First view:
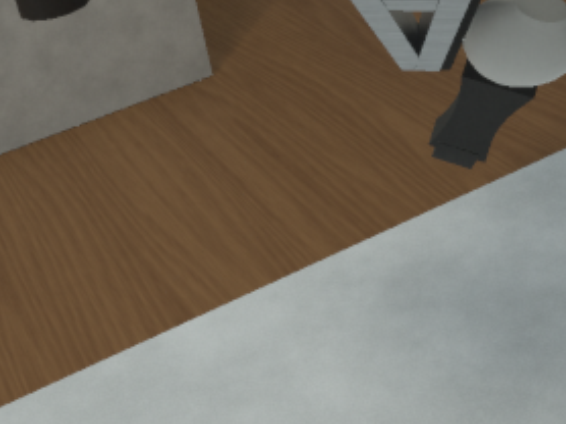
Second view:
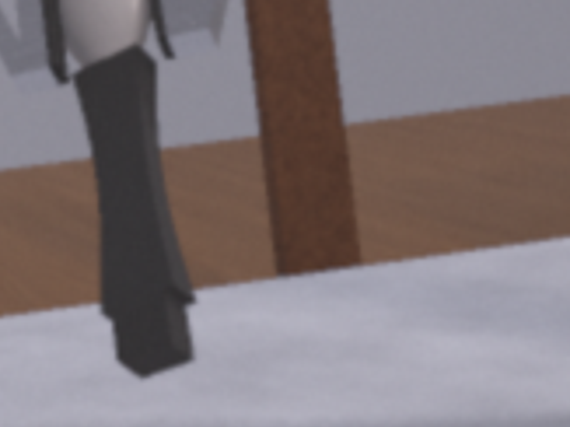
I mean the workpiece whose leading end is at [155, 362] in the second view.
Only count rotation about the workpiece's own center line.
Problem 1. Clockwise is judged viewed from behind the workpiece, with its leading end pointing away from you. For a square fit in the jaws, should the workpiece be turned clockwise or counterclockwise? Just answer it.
Counterclockwise
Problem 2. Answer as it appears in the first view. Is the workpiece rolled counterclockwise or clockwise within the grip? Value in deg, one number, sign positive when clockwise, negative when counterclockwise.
17
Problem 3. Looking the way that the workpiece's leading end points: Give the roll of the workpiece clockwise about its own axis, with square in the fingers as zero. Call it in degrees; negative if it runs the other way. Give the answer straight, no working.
17
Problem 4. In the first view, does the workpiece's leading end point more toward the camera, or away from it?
Away
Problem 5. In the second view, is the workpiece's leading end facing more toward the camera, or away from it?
Toward
